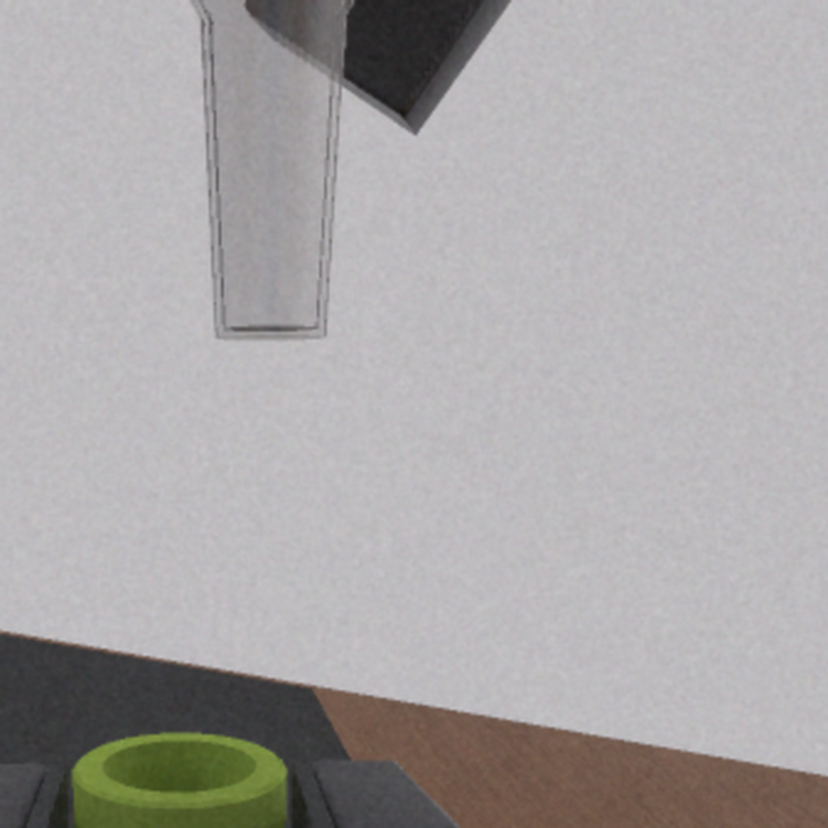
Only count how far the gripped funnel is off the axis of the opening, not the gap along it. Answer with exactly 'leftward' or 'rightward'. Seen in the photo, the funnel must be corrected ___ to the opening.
leftward

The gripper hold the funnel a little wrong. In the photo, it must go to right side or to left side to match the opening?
Left side

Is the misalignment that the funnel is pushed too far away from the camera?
Yes

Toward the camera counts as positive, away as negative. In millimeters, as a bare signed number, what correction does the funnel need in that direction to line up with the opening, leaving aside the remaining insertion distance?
8
